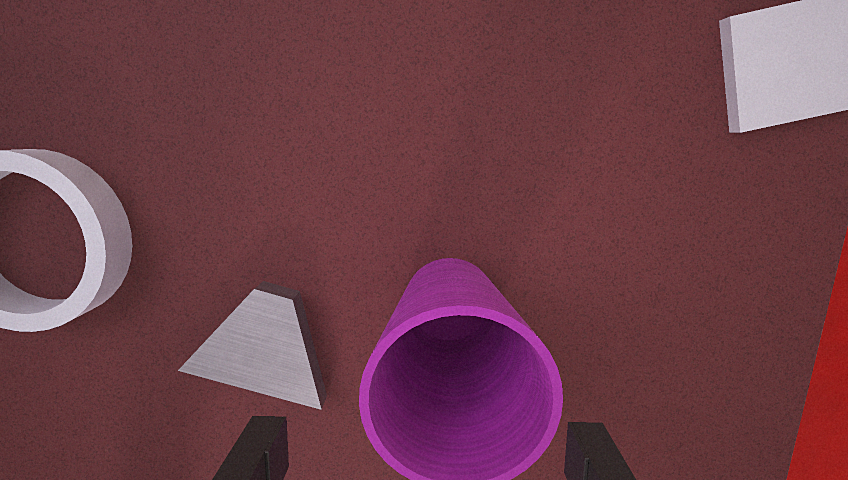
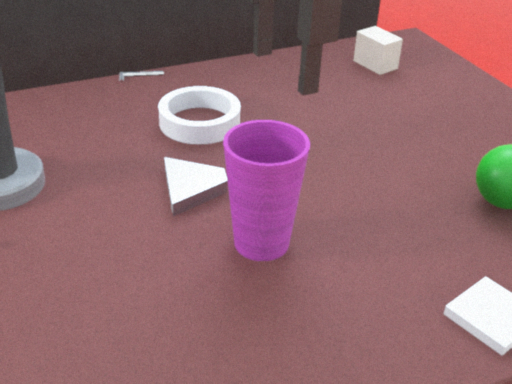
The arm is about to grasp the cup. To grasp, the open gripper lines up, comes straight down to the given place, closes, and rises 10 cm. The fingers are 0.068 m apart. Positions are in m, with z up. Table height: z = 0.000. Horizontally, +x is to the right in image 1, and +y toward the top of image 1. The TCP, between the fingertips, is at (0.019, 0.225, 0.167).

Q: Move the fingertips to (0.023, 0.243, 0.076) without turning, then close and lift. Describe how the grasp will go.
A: A finger catches its edge, and pushes it aside.

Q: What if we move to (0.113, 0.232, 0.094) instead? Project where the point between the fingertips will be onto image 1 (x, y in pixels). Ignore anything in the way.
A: (675, 314)

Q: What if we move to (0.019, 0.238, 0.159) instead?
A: (426, 381)
